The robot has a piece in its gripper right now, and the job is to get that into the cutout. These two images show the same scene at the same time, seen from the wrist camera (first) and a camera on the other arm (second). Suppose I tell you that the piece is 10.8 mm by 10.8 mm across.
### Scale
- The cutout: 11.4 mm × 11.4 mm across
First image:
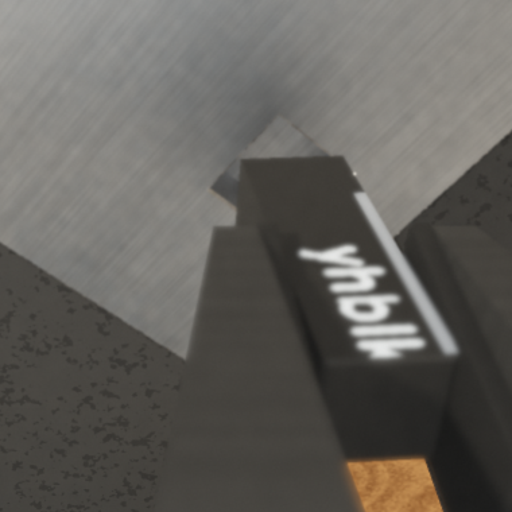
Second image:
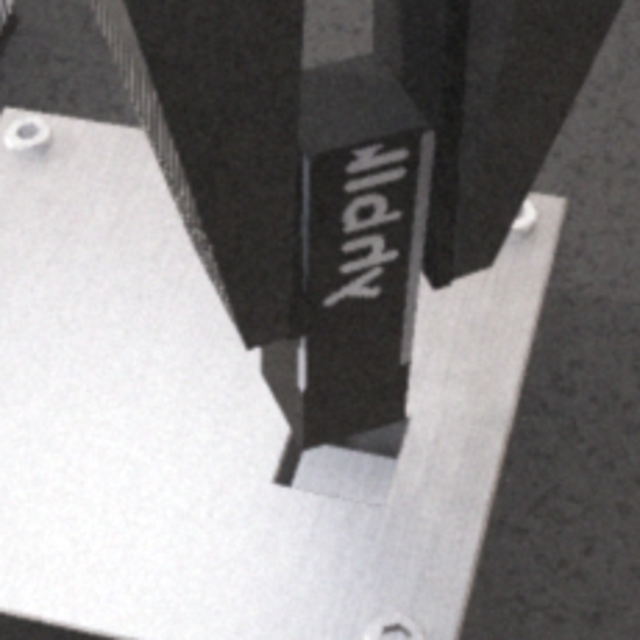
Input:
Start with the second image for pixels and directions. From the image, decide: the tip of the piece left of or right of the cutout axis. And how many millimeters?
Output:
Left, 1.0 mm

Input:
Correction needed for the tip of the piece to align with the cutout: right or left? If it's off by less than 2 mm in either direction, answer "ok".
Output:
ok

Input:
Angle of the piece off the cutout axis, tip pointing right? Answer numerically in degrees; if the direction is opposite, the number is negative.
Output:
-3

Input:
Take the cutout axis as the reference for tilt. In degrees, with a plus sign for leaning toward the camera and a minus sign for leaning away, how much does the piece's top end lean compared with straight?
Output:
-3°

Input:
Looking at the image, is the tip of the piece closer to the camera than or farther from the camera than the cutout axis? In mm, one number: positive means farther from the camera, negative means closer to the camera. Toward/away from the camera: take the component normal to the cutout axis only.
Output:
+1.0

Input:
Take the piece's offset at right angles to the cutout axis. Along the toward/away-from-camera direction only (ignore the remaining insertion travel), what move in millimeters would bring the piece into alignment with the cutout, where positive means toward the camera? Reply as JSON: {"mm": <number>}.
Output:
{"mm": 1.0}
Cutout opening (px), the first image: (280, 181)
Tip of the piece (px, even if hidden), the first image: (286, 201)
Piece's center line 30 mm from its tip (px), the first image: (361, 367)
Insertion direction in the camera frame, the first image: [-0.01, -0.60, 0.80]
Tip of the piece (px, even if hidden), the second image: (332, 399)
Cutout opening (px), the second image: (343, 448)
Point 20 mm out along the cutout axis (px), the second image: (340, 319)
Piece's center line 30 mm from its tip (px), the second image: (343, 161)
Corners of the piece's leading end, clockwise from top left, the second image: (266, 378), (357, 351), (399, 421), (304, 450)
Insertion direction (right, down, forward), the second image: [0.05, 0.56, 0.83]
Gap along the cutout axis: 6.8 mm
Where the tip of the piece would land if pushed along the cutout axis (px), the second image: (333, 440)
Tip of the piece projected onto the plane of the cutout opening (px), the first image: (277, 171)
